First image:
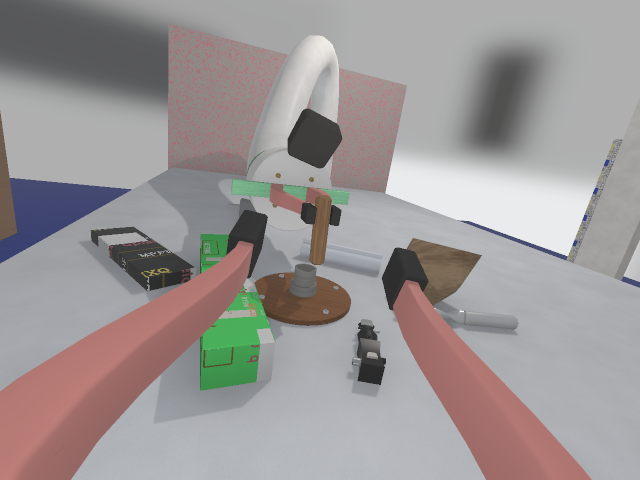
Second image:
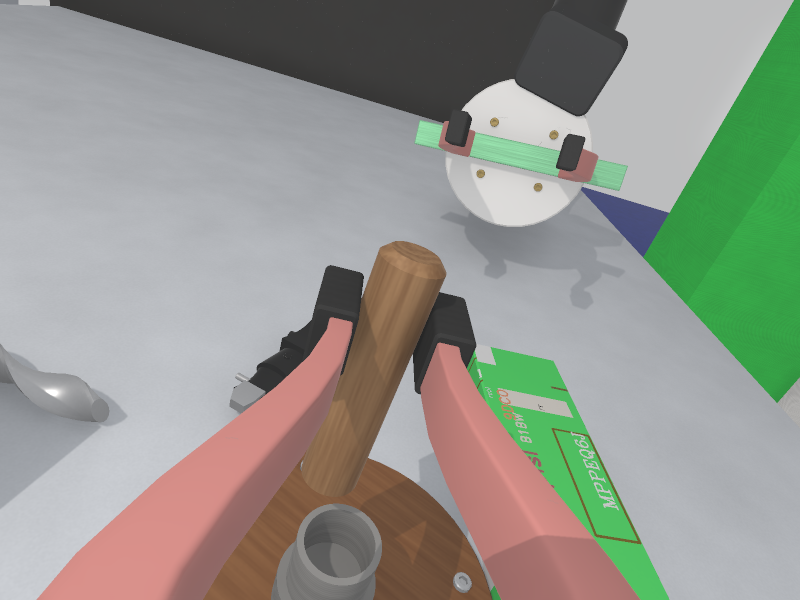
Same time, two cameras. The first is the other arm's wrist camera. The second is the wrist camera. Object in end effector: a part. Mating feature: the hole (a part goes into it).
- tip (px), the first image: (316, 262)
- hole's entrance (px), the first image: (305, 267)
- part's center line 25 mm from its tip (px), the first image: (319, 233)
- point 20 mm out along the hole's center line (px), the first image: (309, 244)
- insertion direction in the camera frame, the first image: [-0.15, 0.95, 0.28]
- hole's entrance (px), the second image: (340, 541)
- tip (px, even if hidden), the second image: (327, 478)
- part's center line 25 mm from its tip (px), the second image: (363, 386)
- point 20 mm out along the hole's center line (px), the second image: (363, 478)
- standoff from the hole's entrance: 7.9 mm
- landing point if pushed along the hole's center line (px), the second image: (320, 502)
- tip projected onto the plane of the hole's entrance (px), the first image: (315, 271)

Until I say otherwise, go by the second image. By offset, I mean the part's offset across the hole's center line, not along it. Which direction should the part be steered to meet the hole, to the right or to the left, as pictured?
It should be steered to the right.

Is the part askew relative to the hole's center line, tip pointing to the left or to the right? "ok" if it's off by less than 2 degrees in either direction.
left

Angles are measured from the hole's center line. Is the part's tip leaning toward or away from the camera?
It's leaning toward the camera.

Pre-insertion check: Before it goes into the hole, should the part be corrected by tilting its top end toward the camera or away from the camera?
Its top end should be tilted 5° toward the camera.

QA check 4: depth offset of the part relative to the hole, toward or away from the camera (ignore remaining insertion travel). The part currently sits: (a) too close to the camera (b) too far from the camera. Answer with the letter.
b

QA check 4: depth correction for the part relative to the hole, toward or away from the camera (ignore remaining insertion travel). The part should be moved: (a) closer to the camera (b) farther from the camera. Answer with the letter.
a
